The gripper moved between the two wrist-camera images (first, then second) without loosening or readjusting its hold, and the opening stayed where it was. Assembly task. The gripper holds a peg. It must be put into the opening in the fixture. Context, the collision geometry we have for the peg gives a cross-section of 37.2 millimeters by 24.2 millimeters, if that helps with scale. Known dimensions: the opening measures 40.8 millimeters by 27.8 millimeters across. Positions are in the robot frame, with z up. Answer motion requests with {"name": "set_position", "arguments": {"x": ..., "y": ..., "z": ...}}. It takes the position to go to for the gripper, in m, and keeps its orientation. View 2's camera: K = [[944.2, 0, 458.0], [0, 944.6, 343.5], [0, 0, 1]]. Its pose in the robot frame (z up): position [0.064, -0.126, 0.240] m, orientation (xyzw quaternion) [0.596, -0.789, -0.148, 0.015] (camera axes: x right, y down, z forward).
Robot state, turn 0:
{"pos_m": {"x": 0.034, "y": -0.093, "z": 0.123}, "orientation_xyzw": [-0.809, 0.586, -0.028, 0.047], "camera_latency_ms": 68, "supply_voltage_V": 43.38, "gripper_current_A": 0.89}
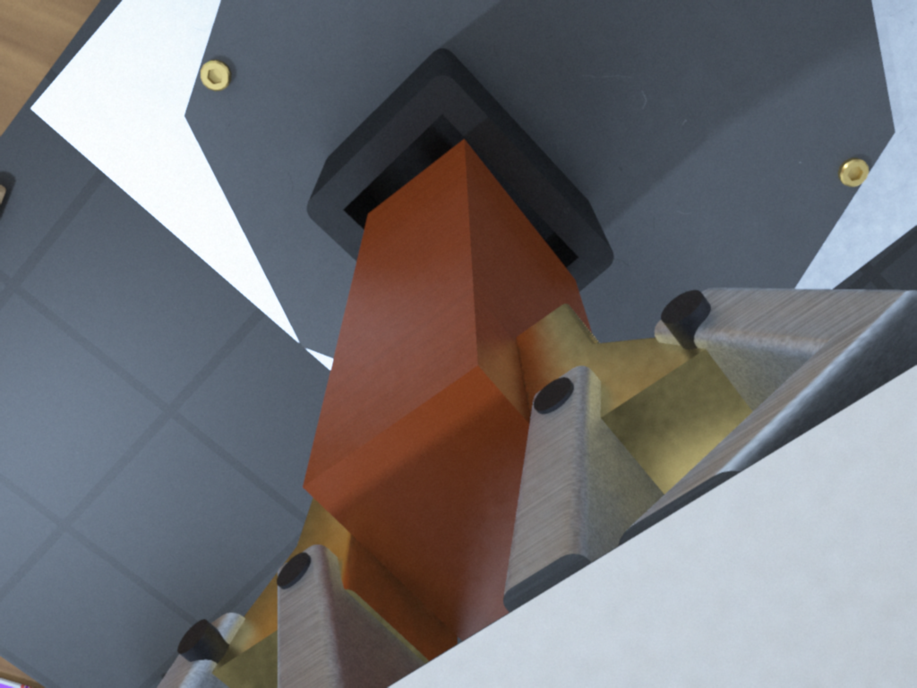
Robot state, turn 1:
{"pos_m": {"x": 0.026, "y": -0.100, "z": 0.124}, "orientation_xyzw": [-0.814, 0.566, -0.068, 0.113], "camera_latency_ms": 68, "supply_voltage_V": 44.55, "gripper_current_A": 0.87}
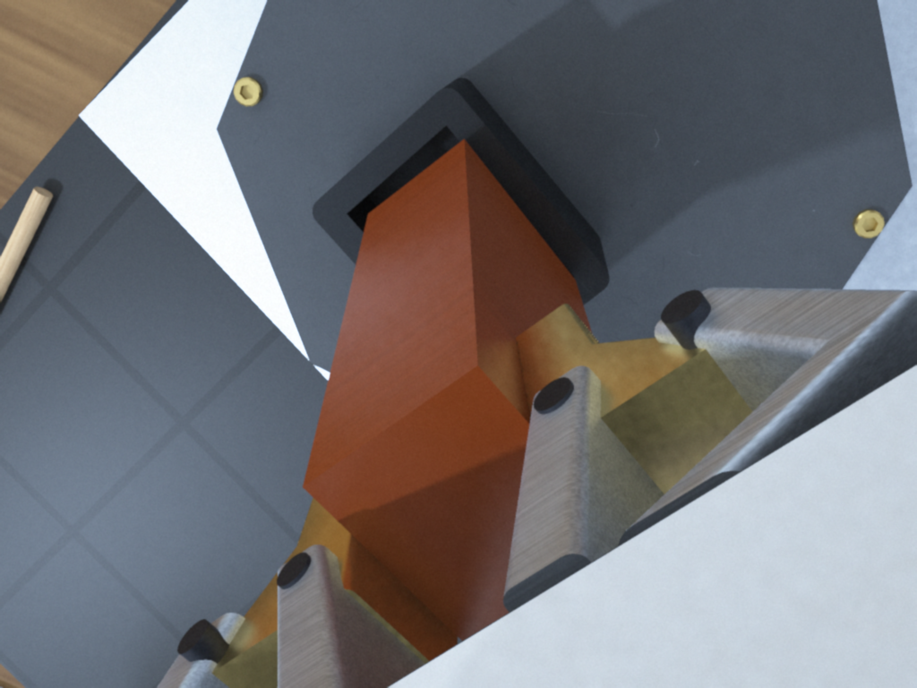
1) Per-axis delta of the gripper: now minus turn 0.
{"x": -0.008, "y": -0.007, "z": 0.001}
